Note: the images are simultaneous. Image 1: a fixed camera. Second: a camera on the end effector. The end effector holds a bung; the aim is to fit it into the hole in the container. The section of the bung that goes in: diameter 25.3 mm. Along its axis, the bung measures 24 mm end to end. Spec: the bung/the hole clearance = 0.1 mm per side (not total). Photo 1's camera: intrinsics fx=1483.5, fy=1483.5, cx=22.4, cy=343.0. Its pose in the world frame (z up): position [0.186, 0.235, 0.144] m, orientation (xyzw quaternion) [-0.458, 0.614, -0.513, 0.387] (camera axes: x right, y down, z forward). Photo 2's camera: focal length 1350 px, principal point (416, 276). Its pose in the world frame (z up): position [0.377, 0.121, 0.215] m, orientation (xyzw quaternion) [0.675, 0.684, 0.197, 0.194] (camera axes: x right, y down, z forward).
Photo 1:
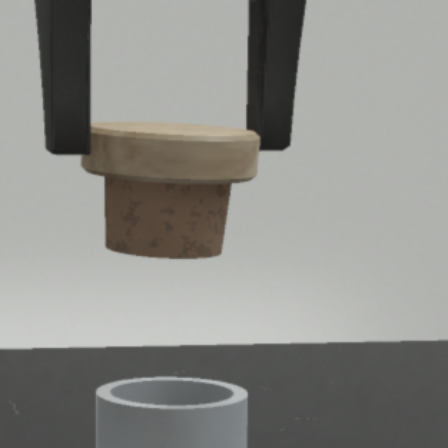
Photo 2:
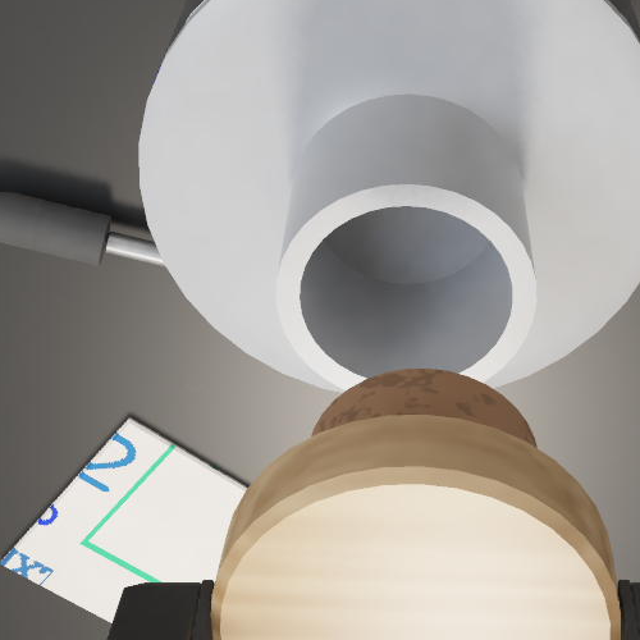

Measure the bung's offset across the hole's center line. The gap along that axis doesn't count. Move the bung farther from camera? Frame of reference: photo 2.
No

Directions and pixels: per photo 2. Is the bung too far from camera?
Yes

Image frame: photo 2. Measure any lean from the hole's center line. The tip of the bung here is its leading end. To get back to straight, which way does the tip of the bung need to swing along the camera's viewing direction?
Toward the camera

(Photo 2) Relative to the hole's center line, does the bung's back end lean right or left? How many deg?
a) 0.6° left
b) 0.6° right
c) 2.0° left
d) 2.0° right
c

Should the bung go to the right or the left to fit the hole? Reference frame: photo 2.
It should go to the left.

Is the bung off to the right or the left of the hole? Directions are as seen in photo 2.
It's off to the right.
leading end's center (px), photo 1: (163, 249)
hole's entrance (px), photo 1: (171, 392)
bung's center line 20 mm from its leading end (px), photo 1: (169, 150)
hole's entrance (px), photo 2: (406, 299)
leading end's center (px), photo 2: (422, 465)
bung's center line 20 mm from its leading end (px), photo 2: (416, 603)
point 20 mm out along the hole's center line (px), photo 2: (405, 401)
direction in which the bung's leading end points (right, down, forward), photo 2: [0.03, -0.49, 0.87]
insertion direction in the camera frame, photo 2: [0.00, -0.53, 0.85]
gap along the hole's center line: 29.6 mm
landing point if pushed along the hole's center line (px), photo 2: (421, 305)
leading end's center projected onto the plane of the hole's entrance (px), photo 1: (161, 392)

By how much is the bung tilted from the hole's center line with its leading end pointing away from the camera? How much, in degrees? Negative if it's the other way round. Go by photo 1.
+2.1
